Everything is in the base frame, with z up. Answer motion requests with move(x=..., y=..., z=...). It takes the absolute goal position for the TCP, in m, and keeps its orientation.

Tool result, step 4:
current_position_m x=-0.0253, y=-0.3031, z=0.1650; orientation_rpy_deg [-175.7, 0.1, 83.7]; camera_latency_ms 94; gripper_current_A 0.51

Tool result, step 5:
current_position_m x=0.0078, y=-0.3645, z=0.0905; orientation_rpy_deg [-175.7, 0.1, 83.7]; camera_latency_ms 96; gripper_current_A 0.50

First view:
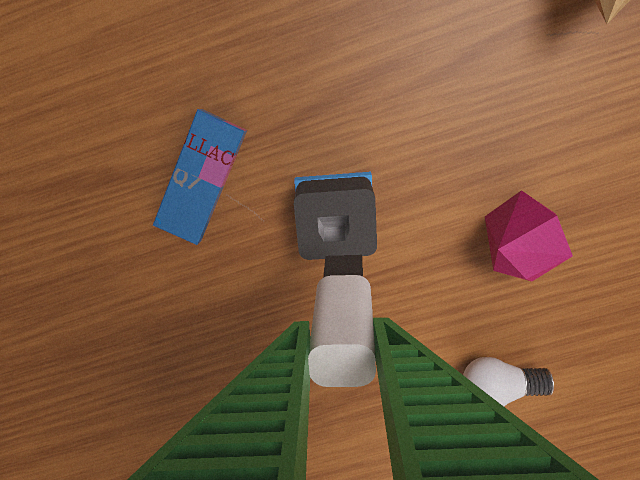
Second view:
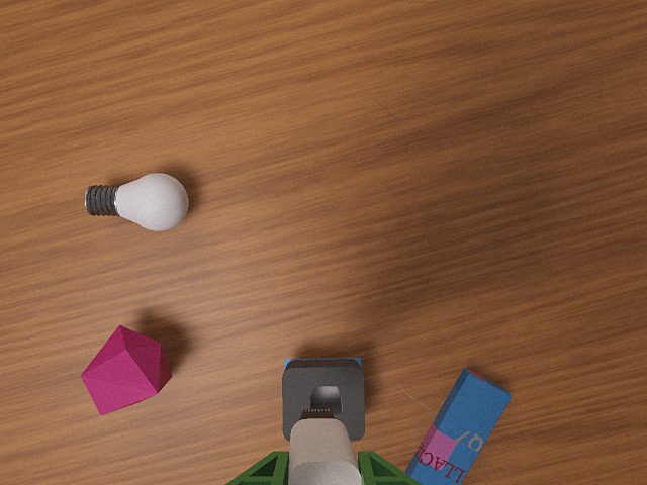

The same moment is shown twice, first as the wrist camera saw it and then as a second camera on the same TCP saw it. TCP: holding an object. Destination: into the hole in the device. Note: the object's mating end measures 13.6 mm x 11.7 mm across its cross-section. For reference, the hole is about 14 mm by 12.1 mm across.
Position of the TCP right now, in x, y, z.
x=0.0078, y=-0.3645, z=0.0905

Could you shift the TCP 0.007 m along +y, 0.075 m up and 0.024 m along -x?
move(x=-0.0162, y=-0.3575, z=0.1655)
